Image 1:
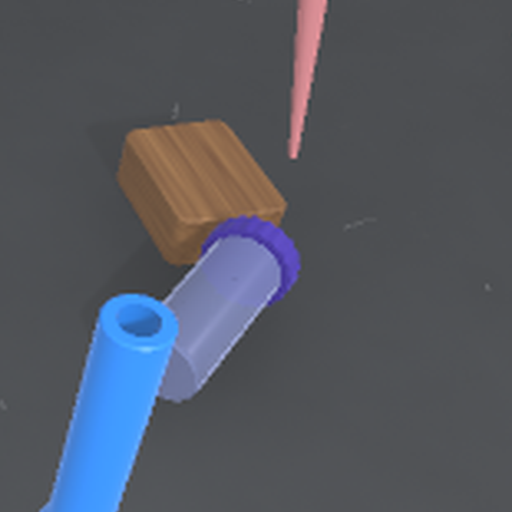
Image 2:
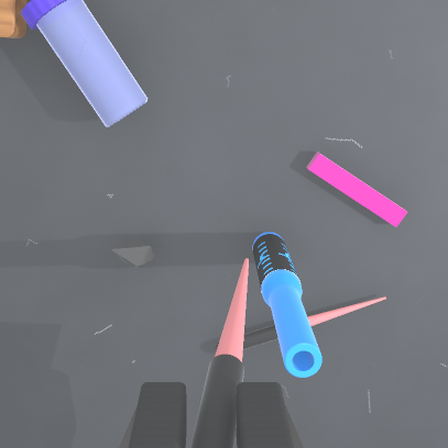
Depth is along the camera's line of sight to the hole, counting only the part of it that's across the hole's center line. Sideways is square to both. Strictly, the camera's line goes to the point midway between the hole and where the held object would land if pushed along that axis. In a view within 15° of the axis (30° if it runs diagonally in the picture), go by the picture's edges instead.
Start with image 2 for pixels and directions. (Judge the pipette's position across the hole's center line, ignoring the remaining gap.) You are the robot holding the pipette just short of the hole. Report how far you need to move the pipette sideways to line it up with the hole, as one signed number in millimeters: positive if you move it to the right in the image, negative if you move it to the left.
+9 mm
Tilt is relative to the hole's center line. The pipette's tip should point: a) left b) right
a
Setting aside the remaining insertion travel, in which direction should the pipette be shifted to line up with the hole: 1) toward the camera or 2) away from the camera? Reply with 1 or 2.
2
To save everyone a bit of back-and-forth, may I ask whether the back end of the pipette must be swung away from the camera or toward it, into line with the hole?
Toward
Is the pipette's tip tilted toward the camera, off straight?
Yes.
